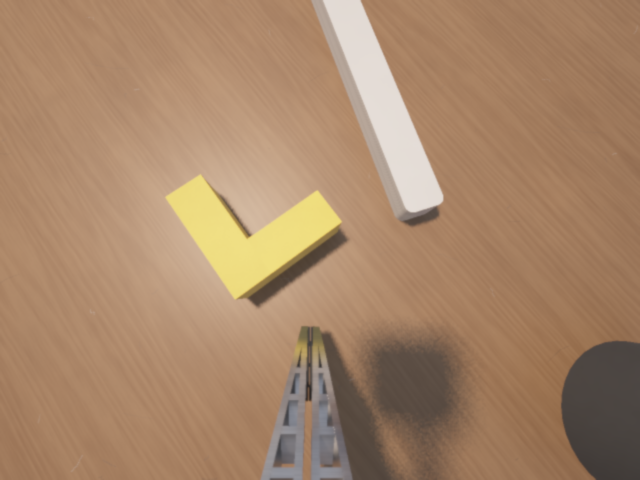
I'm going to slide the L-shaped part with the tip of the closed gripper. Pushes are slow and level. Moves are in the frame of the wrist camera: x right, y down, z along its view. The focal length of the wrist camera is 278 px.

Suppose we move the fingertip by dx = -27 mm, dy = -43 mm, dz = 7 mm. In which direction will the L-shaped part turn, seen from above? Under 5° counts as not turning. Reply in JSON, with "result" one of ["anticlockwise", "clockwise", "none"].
{"result": "none"}
